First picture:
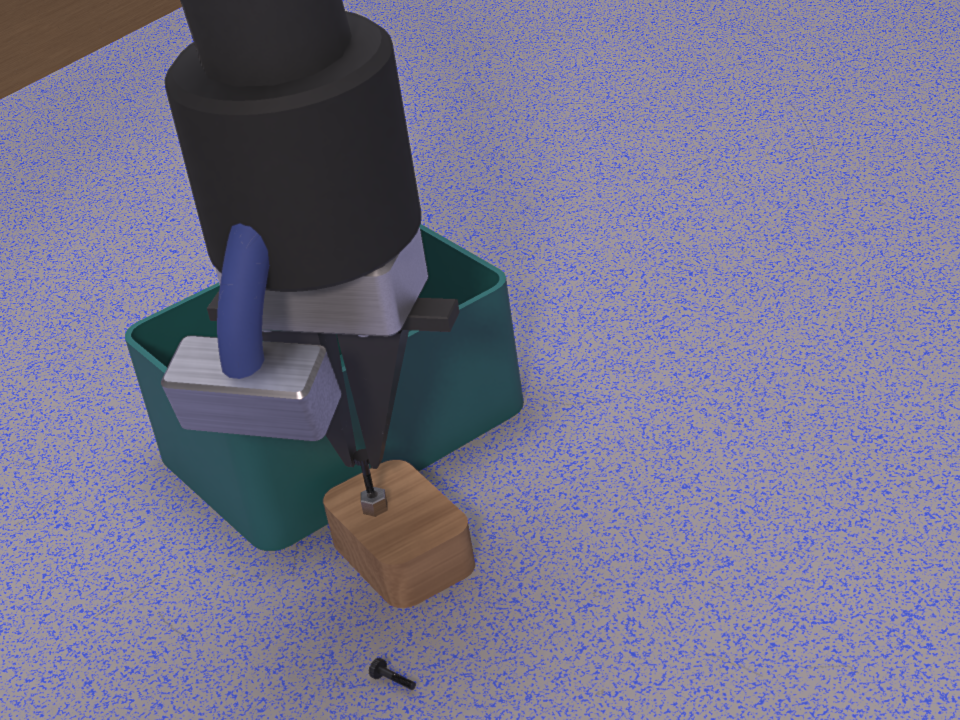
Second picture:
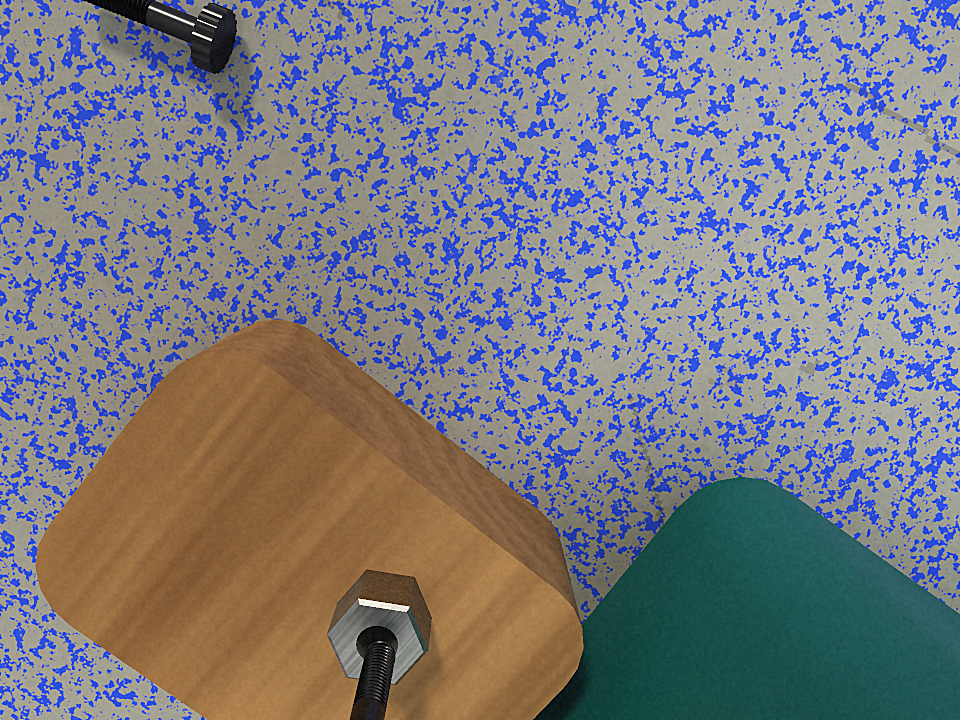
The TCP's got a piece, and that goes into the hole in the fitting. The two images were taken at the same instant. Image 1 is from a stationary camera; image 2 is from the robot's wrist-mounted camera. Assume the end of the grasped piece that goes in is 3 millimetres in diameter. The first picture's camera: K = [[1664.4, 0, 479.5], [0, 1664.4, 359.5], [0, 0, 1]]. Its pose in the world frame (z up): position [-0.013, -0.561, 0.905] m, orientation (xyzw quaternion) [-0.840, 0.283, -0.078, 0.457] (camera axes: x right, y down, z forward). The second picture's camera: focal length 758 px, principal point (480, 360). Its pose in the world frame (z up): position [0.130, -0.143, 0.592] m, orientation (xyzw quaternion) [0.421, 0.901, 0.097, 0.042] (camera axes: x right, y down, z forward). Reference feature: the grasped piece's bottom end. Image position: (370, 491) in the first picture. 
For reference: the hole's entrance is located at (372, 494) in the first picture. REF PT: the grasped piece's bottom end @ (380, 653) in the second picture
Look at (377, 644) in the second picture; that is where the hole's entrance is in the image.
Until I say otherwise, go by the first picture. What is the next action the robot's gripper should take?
It's lined up and straight, so push it straight in.
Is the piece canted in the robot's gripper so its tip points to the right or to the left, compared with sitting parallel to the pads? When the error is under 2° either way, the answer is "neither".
neither
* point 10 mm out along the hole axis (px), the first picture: (367, 473)
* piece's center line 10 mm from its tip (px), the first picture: (365, 470)
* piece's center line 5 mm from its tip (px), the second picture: (374, 685)
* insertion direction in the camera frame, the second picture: [-0.01, -0.21, 0.98]
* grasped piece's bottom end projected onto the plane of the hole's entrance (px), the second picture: (382, 644)
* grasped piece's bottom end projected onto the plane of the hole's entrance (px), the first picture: (371, 494)
